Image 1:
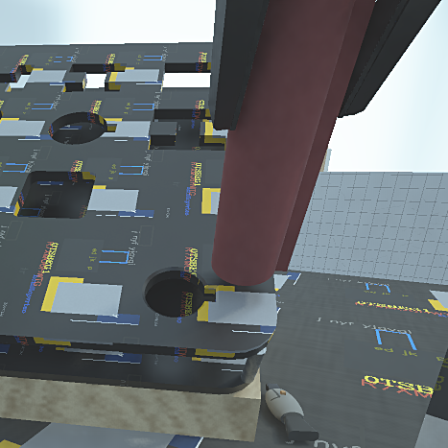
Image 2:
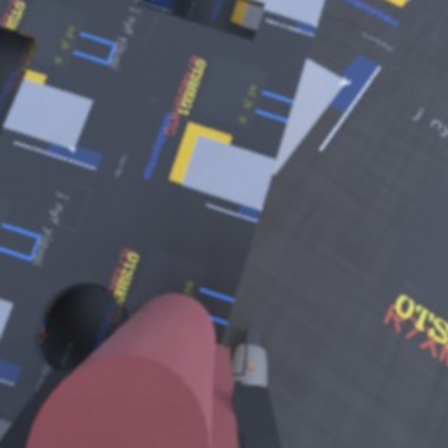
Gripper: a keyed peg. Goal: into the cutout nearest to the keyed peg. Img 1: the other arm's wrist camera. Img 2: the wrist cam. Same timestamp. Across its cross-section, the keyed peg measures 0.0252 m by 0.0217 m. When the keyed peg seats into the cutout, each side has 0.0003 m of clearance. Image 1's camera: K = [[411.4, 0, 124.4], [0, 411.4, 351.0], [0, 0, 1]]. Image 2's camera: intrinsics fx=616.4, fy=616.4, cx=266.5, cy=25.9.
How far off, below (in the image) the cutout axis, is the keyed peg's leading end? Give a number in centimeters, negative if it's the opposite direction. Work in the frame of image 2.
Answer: 0.05
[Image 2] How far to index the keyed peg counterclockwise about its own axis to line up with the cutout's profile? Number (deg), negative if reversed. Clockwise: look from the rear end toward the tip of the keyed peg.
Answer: 1
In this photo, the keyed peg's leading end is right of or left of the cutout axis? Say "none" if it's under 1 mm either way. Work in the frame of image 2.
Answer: right
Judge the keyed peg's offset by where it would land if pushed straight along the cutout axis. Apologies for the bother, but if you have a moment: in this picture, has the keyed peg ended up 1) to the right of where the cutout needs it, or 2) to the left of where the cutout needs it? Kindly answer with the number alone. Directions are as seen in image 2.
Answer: 1
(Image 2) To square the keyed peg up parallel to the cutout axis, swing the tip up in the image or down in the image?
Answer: up
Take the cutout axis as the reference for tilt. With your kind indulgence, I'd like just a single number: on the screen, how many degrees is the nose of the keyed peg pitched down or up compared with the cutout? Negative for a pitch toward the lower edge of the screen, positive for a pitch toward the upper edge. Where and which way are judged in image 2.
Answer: -4°
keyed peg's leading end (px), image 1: [243, 263]
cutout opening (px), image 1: [175, 291]
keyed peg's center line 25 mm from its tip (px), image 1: [256, 199]
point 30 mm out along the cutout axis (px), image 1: [179, 225]
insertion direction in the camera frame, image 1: [0.06, 0.54, 0.84]
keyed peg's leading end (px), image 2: [171, 341]
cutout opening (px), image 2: [82, 332]
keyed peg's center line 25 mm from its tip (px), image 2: [162, 360]
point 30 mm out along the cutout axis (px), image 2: [51, 363]
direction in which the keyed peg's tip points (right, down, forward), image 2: [-0.07, 0.32, 0.94]
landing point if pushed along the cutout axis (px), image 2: [173, 333]
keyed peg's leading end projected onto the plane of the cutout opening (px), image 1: [238, 280]
